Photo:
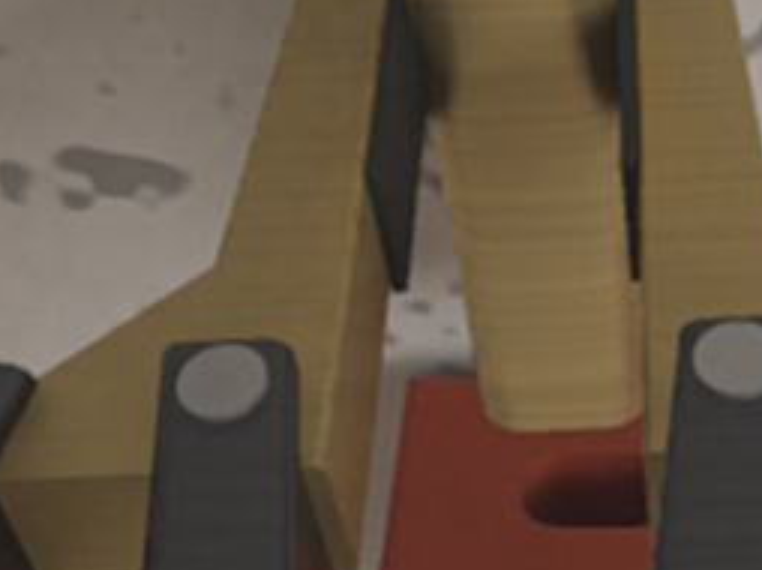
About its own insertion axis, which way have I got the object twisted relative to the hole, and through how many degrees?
Counterclockwise, through 3 degrees.

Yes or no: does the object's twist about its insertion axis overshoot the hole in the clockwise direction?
No

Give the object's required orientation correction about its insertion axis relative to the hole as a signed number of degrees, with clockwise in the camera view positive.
3°

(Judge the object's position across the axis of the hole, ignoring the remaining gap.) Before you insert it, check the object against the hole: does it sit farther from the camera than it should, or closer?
Farther

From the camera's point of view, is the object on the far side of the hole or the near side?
The far side

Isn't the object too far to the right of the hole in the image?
No

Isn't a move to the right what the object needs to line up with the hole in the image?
Yes

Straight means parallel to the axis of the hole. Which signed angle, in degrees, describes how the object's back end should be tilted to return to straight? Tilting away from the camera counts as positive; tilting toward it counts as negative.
-2°

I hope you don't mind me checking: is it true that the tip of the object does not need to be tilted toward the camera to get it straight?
Yes
